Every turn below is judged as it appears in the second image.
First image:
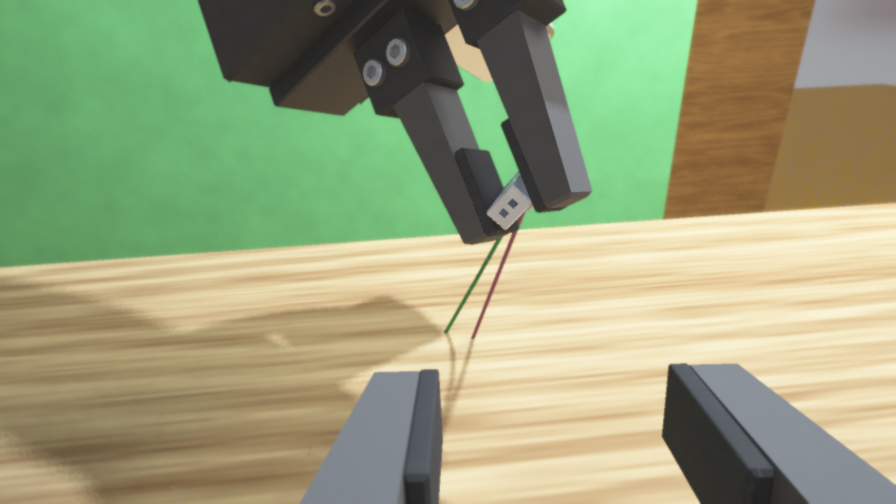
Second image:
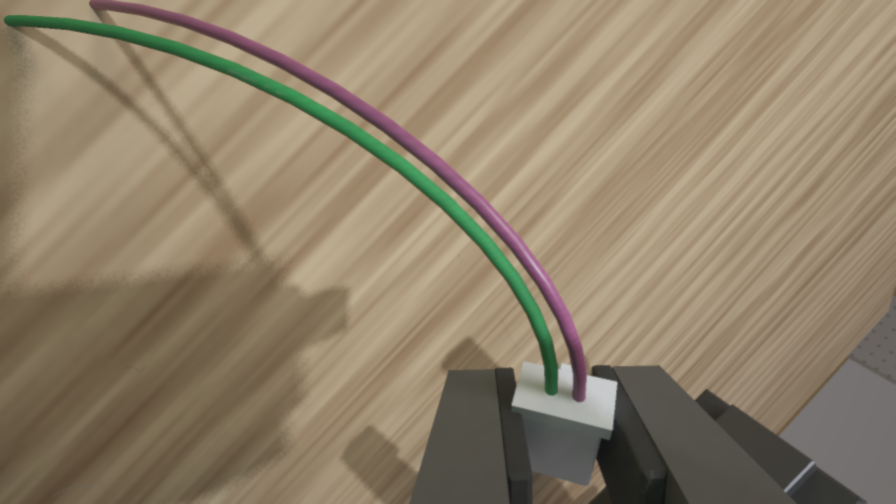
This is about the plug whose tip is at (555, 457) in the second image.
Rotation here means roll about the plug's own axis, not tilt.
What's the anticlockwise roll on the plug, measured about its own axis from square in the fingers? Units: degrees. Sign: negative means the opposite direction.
-17.8

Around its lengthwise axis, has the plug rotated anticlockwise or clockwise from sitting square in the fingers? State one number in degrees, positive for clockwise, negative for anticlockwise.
17.8
